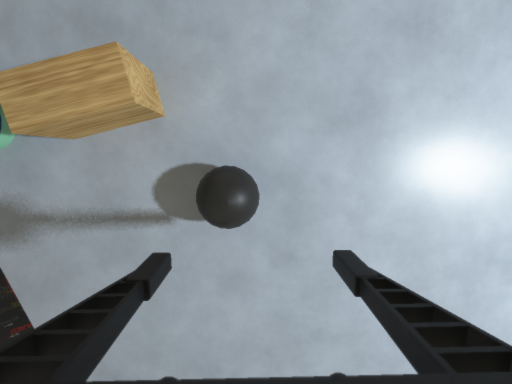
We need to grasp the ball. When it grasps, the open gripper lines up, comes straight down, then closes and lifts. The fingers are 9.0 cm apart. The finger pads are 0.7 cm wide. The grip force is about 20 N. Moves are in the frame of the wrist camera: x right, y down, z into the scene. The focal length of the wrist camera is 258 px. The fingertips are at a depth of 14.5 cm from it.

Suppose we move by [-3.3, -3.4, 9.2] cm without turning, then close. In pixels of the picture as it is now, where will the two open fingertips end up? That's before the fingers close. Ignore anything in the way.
[168, 197] and [266, 196]

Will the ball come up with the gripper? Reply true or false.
true

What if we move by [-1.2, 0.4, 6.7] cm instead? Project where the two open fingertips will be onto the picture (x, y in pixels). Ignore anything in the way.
[183, 243] and [293, 242]

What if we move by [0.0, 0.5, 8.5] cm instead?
[202, 241] and [304, 239]
